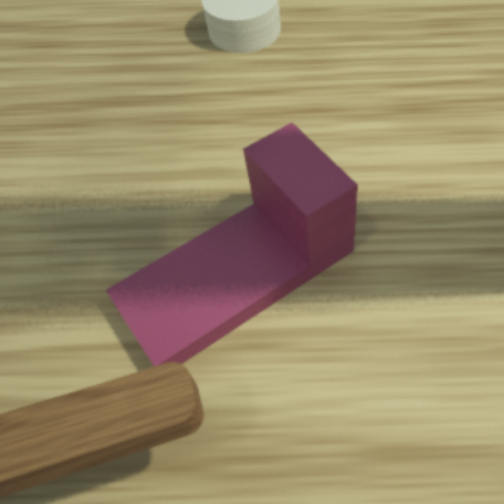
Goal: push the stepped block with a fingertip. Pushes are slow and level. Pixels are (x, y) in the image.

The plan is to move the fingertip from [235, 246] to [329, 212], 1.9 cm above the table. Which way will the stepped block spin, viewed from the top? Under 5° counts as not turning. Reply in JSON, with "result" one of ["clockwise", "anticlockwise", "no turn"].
{"result": "no turn"}
